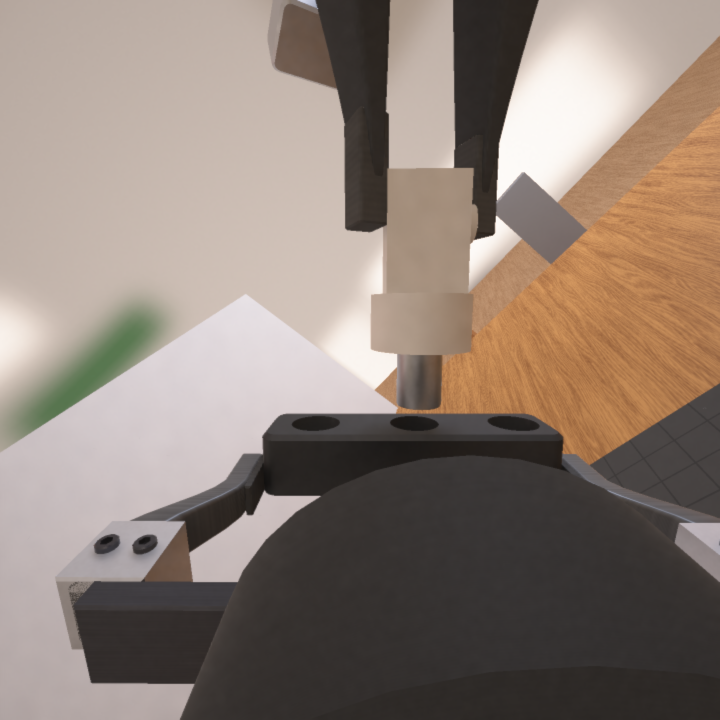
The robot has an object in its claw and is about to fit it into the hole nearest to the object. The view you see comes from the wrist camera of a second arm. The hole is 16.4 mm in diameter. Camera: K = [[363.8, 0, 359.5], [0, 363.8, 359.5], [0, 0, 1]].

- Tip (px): x=418, y=404
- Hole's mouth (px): x=414, y=422
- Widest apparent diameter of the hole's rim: 49 px
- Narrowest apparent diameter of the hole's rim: 15 px
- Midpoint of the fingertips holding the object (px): x=423, y=232
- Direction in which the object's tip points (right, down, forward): [0.00, 0.99, 0.14]
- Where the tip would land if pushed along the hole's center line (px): x=418, y=426
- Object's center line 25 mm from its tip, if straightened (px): x=420, y=327
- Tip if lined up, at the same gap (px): x=414, y=401
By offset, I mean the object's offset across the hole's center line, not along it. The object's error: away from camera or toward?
Toward the camera.
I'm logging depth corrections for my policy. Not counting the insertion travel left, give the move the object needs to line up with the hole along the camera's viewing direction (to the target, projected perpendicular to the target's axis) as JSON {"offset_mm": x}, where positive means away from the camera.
{"offset_mm": 4.0}
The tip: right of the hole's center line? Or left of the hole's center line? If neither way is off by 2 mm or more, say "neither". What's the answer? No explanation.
neither
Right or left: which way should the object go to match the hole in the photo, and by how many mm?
Left, 1.3 mm
